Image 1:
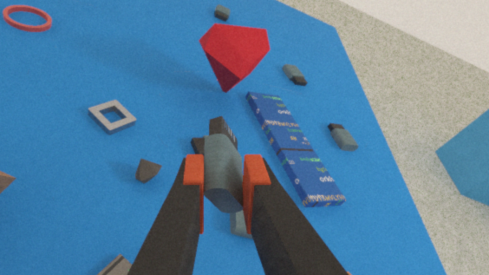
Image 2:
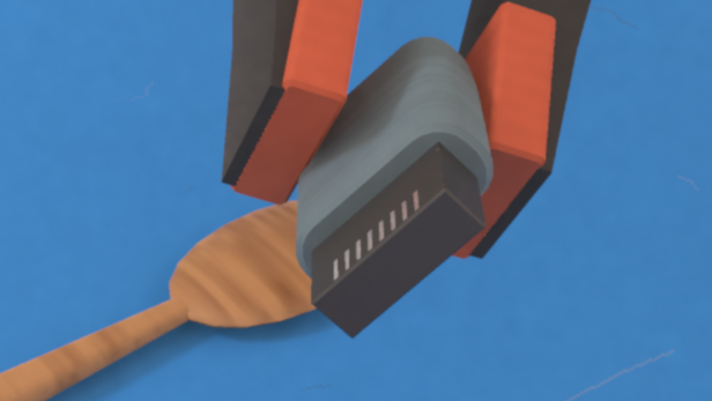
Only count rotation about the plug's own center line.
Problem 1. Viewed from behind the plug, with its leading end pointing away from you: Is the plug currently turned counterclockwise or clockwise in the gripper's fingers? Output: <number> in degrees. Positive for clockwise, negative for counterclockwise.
-26
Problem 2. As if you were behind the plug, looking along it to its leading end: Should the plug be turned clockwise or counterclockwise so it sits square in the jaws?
clockwise
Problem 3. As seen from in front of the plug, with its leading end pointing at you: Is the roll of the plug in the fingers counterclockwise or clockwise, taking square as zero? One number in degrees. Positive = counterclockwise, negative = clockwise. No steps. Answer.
-26
